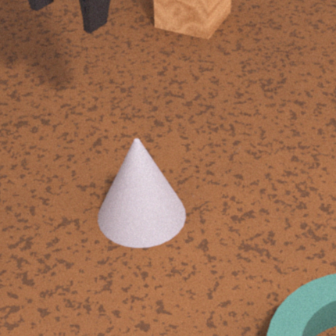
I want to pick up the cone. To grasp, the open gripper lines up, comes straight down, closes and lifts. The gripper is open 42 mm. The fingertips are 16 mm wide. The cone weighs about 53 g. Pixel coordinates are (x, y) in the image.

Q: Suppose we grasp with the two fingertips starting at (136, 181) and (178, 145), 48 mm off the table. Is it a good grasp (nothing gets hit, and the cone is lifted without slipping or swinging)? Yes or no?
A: No
